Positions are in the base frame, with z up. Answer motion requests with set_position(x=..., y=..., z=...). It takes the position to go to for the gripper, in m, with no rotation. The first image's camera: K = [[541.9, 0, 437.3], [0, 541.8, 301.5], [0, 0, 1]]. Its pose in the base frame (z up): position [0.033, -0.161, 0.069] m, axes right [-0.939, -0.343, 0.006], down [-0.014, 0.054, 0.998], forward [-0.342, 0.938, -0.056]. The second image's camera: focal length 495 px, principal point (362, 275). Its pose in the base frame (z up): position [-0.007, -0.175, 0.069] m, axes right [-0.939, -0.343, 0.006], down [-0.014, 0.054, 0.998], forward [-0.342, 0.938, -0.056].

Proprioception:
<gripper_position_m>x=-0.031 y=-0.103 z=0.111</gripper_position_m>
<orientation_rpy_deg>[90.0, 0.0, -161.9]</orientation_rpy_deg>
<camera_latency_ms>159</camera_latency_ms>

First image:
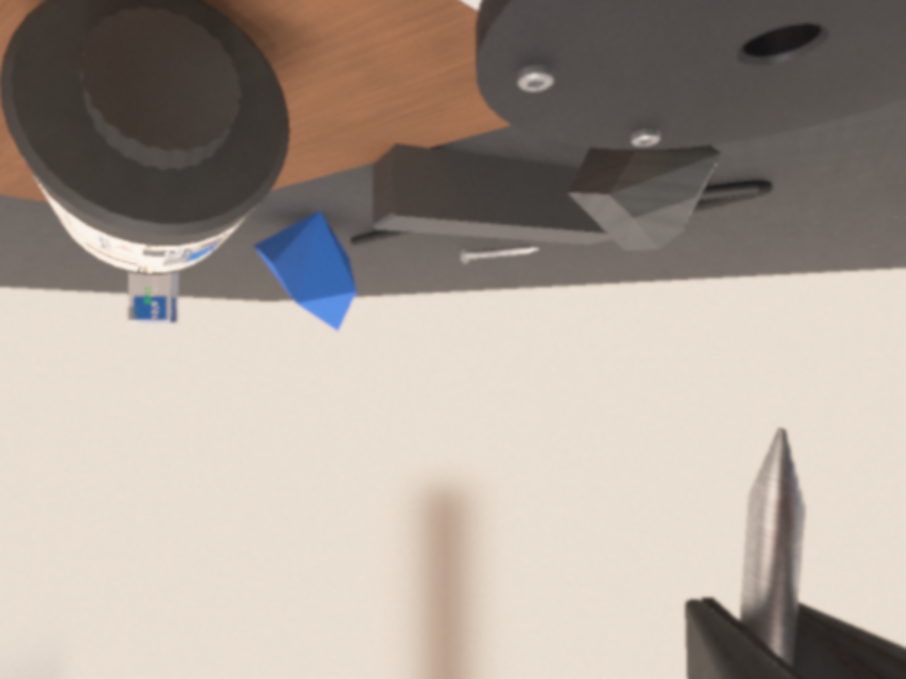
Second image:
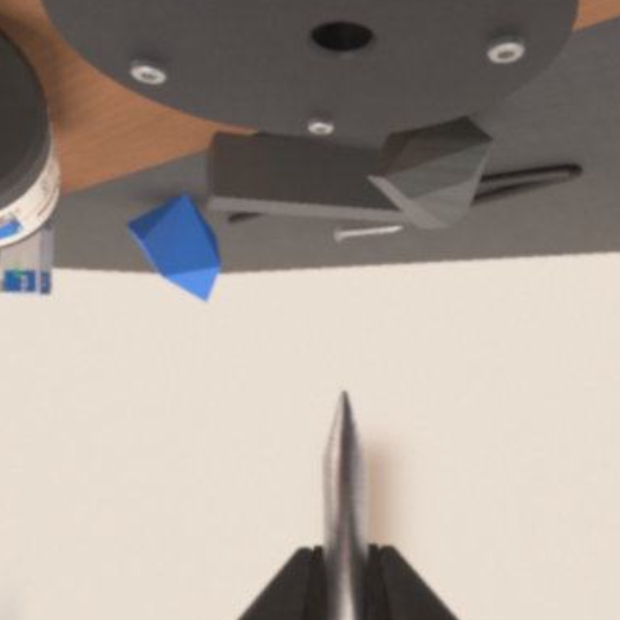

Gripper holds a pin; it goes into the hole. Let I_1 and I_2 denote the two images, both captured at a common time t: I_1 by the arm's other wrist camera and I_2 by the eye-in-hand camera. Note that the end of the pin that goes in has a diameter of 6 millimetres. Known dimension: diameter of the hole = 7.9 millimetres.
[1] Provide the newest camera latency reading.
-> 159 ms
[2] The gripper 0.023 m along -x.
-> set_position(x=-0.054, y=-0.103, z=0.111)
